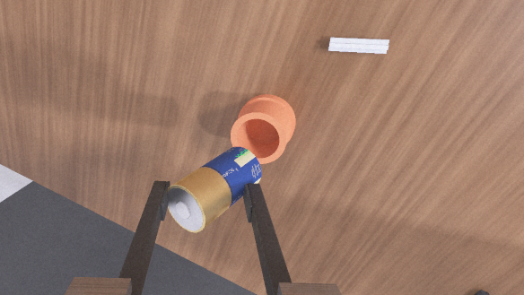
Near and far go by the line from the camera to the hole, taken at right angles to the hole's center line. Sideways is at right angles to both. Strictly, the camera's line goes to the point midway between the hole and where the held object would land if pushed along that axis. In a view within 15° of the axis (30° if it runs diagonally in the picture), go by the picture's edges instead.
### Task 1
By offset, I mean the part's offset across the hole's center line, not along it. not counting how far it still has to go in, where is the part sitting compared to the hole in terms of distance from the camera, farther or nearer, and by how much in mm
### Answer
farther, 4.5 mm
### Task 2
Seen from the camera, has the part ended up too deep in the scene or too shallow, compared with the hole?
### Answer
Too deep
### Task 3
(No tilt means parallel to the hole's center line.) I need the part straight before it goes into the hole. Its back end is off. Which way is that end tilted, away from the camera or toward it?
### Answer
Away from the camera.
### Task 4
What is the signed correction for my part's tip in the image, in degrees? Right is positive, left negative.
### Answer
-18°
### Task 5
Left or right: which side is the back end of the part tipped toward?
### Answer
Left
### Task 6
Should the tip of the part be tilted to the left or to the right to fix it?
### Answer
The tip should be tilted to the left.
